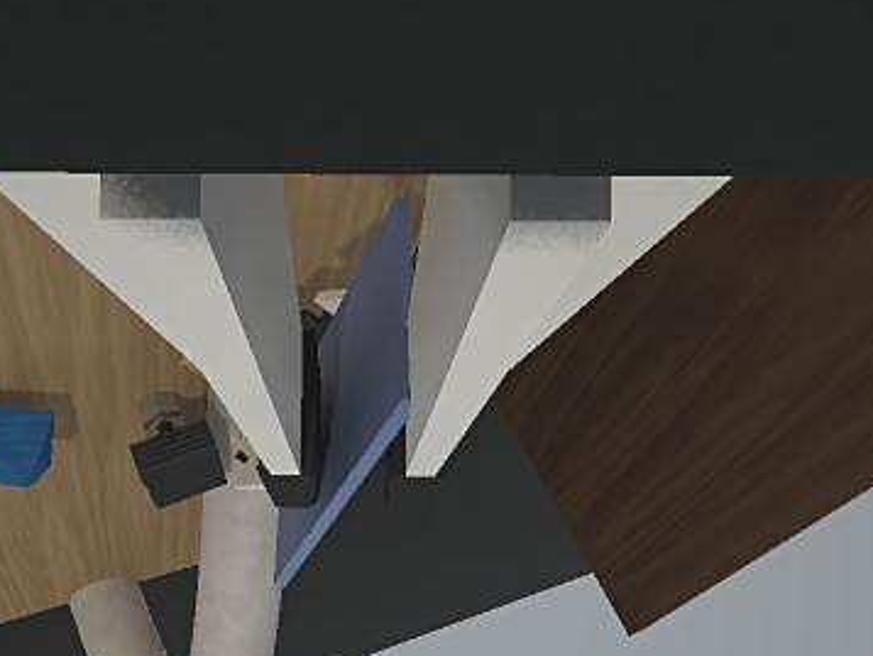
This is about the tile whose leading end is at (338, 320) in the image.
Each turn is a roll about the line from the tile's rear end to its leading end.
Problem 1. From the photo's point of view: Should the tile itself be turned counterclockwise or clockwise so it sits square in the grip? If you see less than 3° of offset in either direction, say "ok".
counterclockwise

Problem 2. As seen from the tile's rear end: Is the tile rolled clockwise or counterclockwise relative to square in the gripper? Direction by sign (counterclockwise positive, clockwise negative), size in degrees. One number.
-23.1
